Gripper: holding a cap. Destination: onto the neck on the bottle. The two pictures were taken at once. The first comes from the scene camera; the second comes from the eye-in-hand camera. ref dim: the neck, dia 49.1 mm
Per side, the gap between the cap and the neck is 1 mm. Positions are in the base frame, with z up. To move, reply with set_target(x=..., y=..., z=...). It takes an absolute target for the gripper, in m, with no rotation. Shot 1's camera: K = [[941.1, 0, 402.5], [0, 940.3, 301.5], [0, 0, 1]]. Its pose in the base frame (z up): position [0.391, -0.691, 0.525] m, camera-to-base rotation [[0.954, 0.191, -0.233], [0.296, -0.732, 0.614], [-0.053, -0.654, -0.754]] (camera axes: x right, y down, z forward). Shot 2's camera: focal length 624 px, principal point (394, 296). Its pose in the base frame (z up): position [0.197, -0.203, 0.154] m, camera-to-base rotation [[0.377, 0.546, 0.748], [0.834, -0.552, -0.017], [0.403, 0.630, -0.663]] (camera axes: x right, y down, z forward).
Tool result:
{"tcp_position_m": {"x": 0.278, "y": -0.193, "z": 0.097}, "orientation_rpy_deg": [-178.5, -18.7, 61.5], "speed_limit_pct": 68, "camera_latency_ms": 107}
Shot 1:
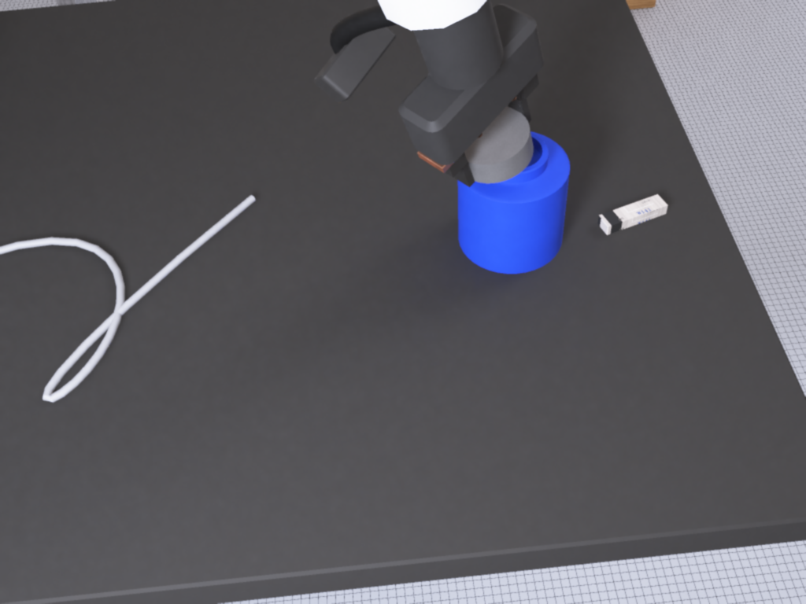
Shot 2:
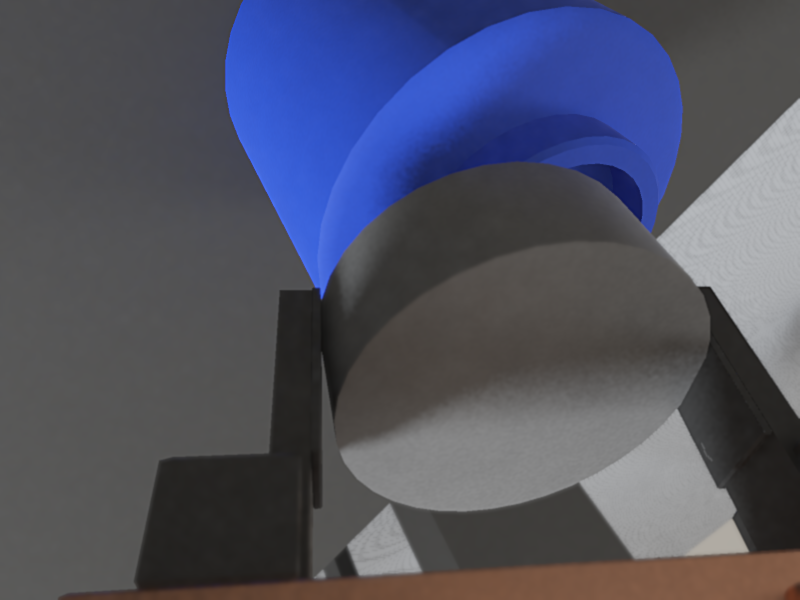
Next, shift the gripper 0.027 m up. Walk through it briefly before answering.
Now at {"x": 0.278, "y": -0.193, "z": 0.097}
Move by {"x": 0.000, "y": 0.000, "z": 0.027}
x: 0.278 + 0.000 = 0.278
y: -0.193 + 0.000 = -0.193
z: 0.097 + 0.027 = 0.124
Answer: set_target(x=0.278, y=-0.193, z=0.124)
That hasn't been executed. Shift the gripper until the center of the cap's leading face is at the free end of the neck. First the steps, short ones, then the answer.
Now at {"x": 0.278, "y": -0.193, "z": 0.097}
Move by {"x": 0.010, "y": 0.017, "z": -0.008}
x: 0.278 + 0.010 = 0.288
y: -0.193 + 0.017 = -0.176
z: 0.097 - 0.008 = 0.089
Answer: set_target(x=0.288, y=-0.176, z=0.089)
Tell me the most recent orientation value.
[-178.5, -18.7, 61.5]
